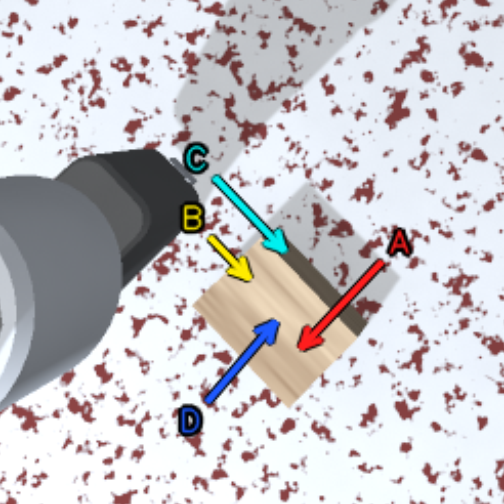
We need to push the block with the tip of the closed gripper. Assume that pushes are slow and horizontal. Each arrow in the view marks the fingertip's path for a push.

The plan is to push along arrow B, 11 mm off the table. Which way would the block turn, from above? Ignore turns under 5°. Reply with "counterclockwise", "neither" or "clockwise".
neither
